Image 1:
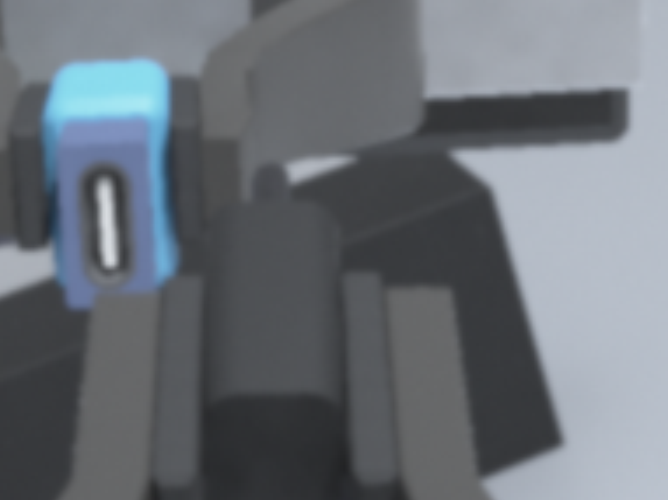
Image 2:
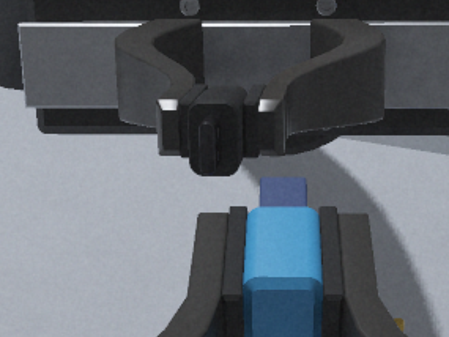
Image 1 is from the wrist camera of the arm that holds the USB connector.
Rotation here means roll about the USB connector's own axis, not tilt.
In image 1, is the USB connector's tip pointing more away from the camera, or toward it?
away
